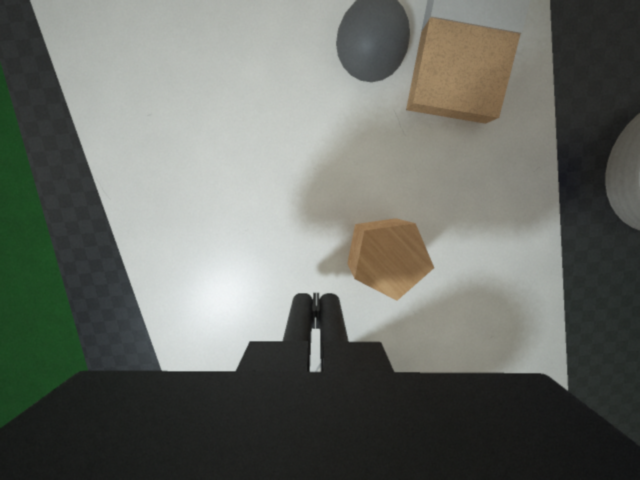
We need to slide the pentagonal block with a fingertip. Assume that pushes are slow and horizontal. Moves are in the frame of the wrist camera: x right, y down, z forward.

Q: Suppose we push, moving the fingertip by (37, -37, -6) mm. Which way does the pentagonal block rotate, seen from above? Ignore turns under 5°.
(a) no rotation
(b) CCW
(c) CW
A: c

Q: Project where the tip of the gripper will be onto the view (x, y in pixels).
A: (379, 238)
